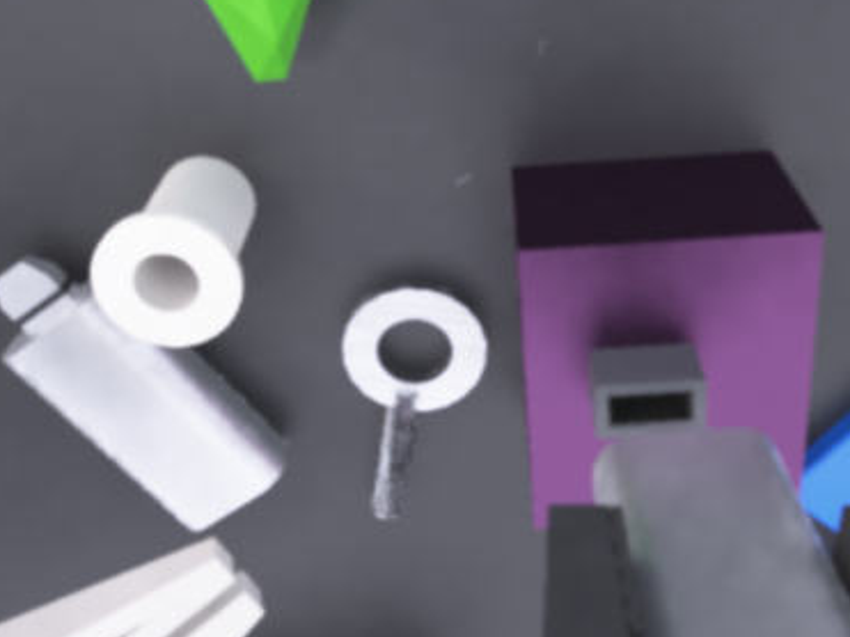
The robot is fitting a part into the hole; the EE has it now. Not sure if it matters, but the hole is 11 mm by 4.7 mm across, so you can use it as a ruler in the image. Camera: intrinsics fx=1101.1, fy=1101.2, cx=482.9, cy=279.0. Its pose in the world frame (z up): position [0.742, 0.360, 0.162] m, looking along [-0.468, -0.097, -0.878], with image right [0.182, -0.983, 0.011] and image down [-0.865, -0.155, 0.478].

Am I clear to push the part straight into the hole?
Not yet. Swing the part's rear end 2.2 degrees left and 2.6 degrees to the far side, pivoting on its tip. Move the part 1.8 mm left and 1.0 mm to the near side. Then guide it straight in.
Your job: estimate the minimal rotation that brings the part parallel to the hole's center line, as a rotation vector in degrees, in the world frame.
[-1, -3, 0]
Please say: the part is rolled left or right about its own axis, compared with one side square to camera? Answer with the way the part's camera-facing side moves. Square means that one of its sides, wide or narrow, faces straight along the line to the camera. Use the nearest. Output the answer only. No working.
right
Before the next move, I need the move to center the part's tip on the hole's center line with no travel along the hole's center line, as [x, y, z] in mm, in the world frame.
[0.1, 2.1, 0.0]
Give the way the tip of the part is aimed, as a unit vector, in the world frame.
[-0.06, 0.01, -1.00]
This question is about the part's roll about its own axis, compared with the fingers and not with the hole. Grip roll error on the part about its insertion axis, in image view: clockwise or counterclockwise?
counterclockwise
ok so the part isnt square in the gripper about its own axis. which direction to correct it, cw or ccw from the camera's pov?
cw
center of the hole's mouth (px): [650, 409]
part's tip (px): [670, 430]
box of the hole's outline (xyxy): [610, 393, 691, 426]
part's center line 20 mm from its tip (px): [702, 524]
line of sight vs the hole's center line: 36.4 degrees
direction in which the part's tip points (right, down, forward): [-0.03, -0.43, 0.90]
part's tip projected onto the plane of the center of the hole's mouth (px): [665, 412]
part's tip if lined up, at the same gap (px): [655, 427]
